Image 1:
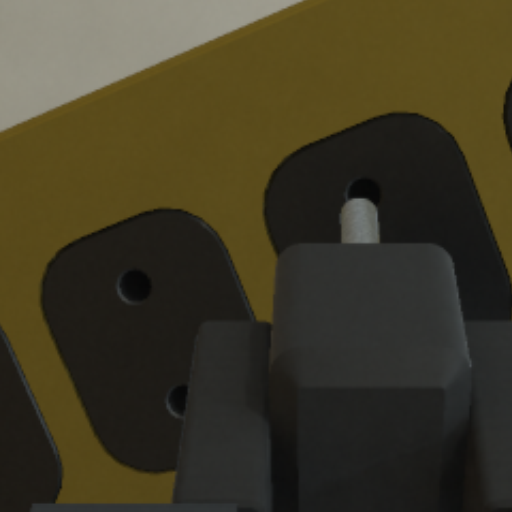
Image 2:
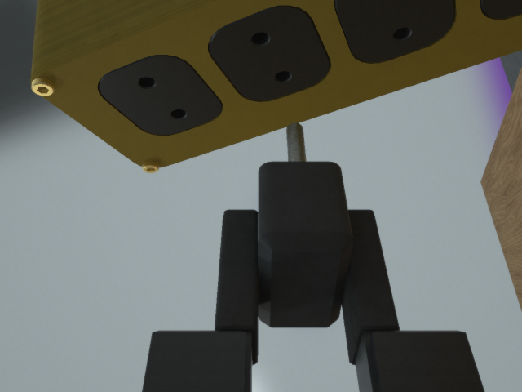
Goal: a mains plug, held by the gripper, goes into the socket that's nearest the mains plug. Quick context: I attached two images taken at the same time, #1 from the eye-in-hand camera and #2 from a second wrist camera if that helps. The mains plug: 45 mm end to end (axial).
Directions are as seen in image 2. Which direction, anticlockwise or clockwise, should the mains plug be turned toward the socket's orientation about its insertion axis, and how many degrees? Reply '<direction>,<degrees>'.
anticlockwise,23
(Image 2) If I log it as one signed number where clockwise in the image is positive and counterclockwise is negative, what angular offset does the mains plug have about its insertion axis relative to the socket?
23°
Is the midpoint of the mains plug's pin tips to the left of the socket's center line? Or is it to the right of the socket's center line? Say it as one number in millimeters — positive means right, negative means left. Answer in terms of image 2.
+1
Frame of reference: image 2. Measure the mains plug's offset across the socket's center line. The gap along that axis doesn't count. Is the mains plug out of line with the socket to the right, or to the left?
right
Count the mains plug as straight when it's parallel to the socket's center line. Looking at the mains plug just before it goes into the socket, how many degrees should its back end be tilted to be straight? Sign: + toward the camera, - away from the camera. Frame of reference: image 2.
-21°
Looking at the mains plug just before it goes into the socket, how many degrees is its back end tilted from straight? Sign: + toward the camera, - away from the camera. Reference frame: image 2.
+21°
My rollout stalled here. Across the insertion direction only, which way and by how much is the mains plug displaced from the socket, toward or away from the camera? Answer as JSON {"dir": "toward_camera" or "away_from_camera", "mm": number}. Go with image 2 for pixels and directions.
{"dir": "away_from_camera", "mm": 1}
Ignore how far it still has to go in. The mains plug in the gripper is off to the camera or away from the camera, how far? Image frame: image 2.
Away from the camera, 1 mm.
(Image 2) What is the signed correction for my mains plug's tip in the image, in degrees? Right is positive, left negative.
-4°
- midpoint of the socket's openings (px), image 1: x=387, y=255
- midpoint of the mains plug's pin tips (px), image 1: x=357, y=283
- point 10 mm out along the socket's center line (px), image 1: x=382, y=264
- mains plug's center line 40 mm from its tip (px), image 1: x=367, y=477
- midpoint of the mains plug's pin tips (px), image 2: x=293, y=156
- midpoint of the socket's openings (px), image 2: x=272, y=59
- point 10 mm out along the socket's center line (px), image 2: x=276, y=86
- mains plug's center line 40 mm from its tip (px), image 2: x=301, y=275
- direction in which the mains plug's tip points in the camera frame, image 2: [0.00, -0.69, 0.72]
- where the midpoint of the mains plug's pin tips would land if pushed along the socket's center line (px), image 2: x=276, y=60
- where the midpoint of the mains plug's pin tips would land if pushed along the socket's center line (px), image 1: x=379, y=250
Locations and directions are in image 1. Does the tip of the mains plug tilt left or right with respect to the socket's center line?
left
